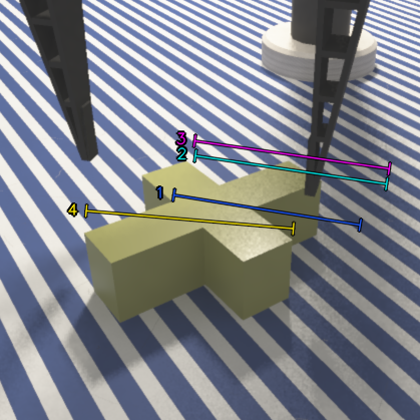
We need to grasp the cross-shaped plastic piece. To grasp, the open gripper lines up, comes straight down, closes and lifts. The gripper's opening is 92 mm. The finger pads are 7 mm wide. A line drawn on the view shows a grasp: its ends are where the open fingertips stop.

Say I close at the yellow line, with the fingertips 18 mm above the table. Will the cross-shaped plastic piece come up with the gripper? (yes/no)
yes
